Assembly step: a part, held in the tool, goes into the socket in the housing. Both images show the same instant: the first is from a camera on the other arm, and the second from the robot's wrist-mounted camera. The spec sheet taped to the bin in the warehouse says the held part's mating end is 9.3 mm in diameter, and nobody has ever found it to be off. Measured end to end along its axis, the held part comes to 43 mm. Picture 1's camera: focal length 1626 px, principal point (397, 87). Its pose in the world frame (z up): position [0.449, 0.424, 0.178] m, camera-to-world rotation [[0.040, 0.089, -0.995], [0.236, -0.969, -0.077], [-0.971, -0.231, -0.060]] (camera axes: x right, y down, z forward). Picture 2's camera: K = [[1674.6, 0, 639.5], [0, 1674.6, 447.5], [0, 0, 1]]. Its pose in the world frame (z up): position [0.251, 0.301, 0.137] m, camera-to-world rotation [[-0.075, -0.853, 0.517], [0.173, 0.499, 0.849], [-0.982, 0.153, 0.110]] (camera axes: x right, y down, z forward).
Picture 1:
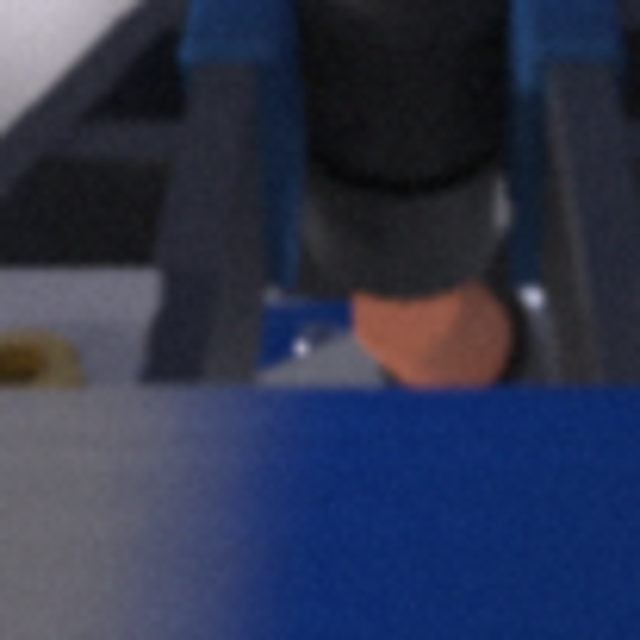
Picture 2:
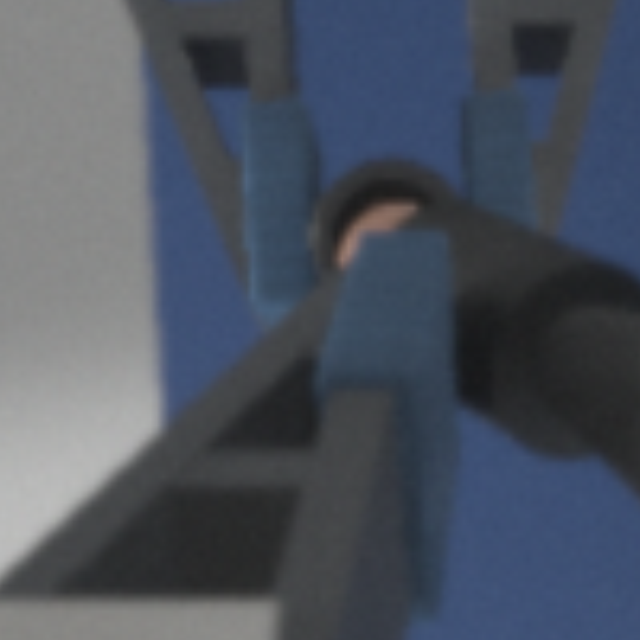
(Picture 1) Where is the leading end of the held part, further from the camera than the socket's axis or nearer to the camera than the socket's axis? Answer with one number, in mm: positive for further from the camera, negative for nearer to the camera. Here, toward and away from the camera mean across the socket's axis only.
2.3

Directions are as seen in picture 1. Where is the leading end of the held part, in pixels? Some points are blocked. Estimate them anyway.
(406, 299)

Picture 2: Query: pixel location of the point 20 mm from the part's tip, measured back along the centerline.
(520, 329)

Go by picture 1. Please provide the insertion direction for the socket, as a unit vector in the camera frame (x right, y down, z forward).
[0.00, -0.75, -0.66]

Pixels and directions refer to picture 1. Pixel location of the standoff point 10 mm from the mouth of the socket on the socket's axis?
(403, 329)

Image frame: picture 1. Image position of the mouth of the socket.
(403, 234)

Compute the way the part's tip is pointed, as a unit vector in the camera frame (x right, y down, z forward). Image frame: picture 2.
[-0.54, -0.31, 0.79]

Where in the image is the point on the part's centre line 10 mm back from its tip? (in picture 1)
(459, 347)

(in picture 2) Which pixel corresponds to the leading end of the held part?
(394, 263)

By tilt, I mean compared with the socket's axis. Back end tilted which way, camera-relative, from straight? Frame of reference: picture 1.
Away from the camera.

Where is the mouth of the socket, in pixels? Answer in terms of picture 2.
(392, 238)

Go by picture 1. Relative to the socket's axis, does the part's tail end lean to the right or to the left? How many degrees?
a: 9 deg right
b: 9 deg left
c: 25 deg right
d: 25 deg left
c

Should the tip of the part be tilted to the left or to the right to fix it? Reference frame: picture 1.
The tip should be tilted to the right.

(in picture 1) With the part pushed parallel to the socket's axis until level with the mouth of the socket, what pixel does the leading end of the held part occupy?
(406, 210)

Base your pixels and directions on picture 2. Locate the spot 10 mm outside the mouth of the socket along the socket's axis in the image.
(389, 233)

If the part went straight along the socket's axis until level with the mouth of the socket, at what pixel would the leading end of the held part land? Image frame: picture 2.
(396, 266)

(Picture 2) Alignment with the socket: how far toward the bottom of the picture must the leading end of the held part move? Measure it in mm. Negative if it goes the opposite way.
-2.2

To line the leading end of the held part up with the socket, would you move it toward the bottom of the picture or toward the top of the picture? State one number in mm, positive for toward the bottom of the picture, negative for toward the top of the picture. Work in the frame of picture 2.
-2.2
